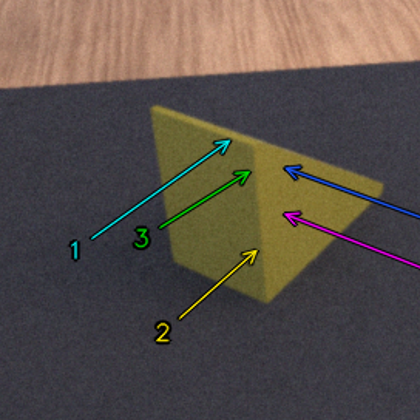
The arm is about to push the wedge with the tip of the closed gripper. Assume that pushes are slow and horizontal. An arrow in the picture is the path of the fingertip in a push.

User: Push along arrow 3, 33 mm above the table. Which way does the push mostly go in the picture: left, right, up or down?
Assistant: right

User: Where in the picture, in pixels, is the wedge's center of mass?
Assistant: (261, 192)

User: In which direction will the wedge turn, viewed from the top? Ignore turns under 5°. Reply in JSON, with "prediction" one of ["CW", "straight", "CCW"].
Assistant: {"prediction": "CCW"}
